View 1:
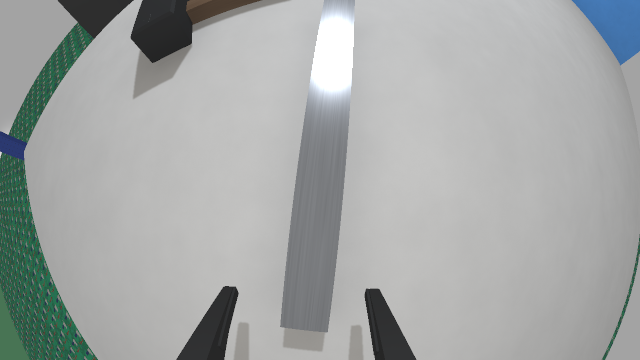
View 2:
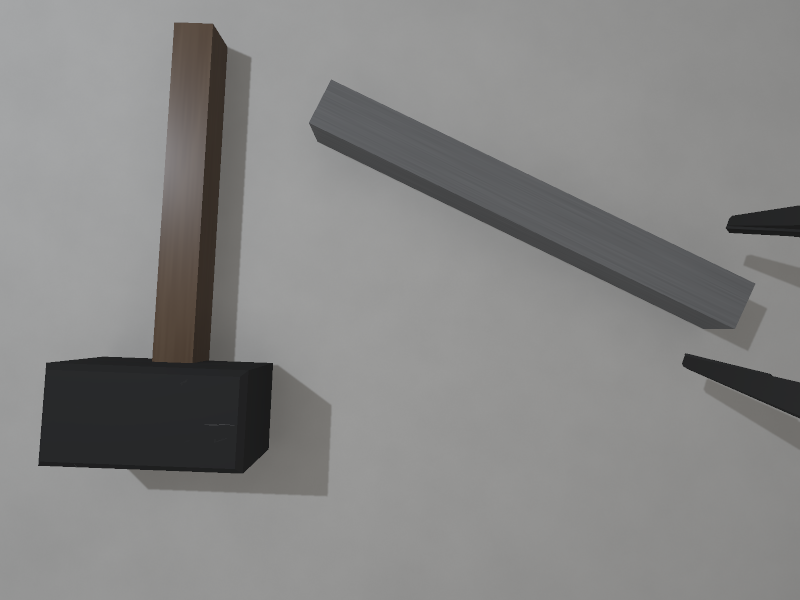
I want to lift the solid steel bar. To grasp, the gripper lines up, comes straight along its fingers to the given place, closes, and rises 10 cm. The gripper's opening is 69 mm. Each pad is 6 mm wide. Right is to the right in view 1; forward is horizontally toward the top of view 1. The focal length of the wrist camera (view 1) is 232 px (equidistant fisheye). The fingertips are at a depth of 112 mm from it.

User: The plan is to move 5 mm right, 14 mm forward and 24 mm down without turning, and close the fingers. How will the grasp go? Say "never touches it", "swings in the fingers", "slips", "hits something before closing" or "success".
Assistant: swings in the fingers
